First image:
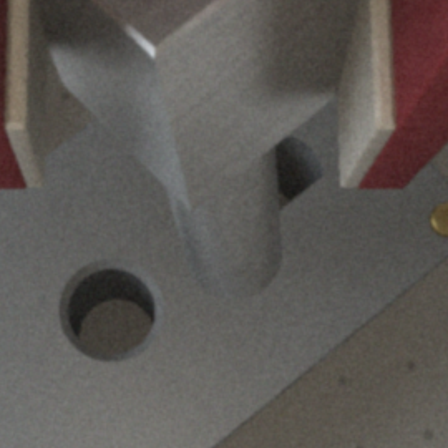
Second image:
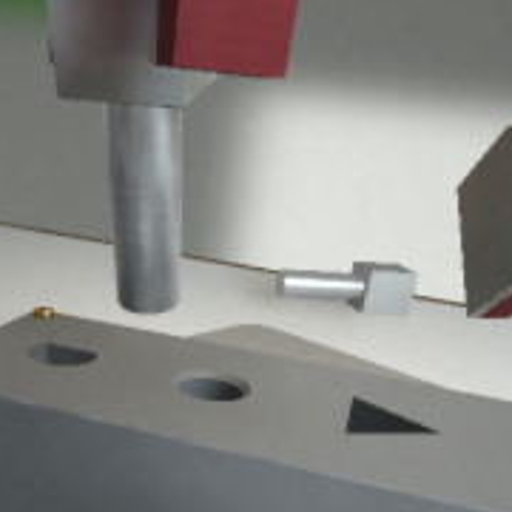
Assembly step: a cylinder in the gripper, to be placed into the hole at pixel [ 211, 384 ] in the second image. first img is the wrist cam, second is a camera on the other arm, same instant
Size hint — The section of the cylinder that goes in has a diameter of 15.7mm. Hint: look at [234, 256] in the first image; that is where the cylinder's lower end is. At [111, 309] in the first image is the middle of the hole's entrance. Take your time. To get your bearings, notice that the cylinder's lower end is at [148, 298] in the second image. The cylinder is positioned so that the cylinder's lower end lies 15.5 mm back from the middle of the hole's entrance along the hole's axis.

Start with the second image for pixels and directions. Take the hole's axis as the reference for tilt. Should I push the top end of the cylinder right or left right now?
Right

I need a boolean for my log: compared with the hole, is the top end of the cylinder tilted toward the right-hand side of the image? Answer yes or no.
no

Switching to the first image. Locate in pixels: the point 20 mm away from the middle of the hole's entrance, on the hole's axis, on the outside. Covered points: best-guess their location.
[106, 287]

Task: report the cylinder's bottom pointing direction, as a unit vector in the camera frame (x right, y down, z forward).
[0.16, 0.35, 0.92]

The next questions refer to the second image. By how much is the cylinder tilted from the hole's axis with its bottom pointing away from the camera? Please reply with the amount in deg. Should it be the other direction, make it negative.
15

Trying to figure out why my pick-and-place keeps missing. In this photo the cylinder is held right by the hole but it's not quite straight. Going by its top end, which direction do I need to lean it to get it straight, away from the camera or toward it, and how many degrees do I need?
Away from the camera, 15°

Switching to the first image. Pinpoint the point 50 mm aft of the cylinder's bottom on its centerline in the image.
[202, 67]

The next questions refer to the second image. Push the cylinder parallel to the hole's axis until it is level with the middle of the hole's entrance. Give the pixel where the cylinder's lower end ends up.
[144, 357]

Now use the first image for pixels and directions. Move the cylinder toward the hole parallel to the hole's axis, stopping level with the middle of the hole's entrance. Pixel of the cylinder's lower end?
[226, 276]

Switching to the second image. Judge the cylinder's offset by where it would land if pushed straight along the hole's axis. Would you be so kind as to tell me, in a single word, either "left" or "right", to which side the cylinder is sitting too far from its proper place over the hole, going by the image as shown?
left

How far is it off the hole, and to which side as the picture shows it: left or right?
17 mm to the left

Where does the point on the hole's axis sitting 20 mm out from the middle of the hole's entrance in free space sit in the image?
[222, 301]

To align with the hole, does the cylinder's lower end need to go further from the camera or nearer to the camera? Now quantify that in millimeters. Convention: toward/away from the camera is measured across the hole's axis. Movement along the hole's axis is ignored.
nearer, 13 mm

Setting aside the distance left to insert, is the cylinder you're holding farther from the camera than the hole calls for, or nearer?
Farther

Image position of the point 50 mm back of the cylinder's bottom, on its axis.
[141, 69]
